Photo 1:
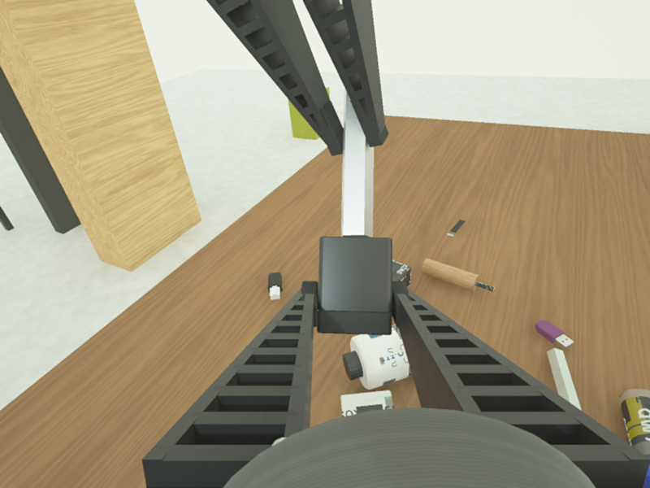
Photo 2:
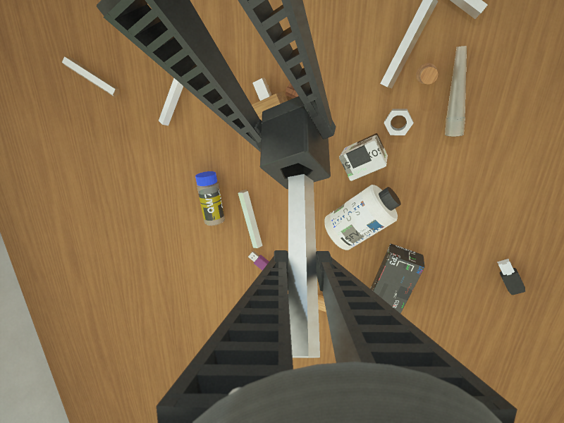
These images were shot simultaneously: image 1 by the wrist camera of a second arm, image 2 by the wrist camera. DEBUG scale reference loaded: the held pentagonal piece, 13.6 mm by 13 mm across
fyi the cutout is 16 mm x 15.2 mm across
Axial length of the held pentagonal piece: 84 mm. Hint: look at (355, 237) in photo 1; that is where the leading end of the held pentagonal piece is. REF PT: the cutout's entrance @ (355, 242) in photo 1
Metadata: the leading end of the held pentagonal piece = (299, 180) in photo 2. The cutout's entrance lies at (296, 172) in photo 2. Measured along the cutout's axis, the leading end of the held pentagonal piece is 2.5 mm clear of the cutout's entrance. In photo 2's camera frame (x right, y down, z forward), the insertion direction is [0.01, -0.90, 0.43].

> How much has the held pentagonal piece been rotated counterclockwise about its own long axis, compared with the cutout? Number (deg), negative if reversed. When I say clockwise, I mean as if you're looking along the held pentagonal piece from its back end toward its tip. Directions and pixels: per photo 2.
-11
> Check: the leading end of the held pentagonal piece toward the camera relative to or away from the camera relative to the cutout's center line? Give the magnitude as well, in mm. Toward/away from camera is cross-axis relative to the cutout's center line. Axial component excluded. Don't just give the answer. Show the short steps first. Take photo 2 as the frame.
Photo 2: tip at (299, 180), cutout at (296, 172)
Photo 1: tip at (355, 237), cutout at (355, 242)
Let g be the gap along the axis, d the offset away from photo 2's camera, and s the offset to the right in photo 2
s ≈ 1.7 mm
In photo 2 it looks 4.2 mm out along the axis: 0.85 g + 0.52 d = 4.2
In photo 1 it looks 1.9 mm out along the axis: 0.99 g - 0.13 d - 0.07 s = 1.9
Solving: g = 2.6 mm, d = 3.9 mm
=> away, 3.9 mm
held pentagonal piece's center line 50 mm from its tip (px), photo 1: (357, 124)
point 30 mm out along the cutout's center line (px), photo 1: (356, 170)
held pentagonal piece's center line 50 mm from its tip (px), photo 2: (301, 276)
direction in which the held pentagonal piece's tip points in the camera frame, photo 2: [0.01, -0.91, 0.42]
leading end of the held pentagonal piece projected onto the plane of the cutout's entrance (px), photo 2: (299, 176)
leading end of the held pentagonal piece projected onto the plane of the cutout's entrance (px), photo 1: (355, 243)
